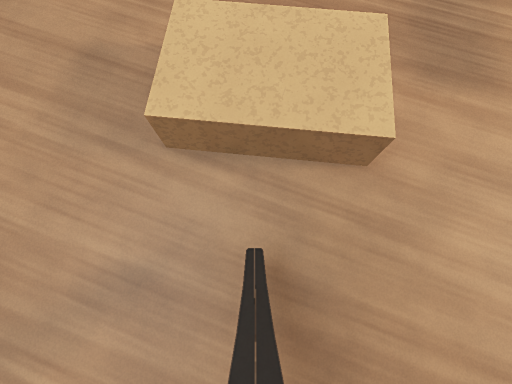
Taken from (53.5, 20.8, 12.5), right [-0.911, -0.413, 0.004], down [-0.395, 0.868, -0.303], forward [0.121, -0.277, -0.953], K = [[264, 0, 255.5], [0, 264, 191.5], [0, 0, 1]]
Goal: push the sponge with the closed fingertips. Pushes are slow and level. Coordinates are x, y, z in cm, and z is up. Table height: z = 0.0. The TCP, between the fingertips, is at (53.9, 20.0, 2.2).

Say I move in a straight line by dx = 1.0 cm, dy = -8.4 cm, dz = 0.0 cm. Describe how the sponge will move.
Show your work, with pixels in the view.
The push goes from (254, 252) to (308, 77).
In the view, it goes mostly up.
The center of mass is at (272, 83). Projected to the push's height, it's at (273, 72).
The push's line passes right of the center of mass.
Pushing up, right of the center of mass, turns it counterclockwise.
Answer: It slides, and turns counterclockwise by about 25° (seen from above).

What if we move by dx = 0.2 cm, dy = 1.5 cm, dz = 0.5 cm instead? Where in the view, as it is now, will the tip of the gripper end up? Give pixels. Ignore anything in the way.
(230, 287)

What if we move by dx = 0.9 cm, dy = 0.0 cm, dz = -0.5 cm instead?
(233, 242)

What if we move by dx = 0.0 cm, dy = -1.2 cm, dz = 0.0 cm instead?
(267, 224)
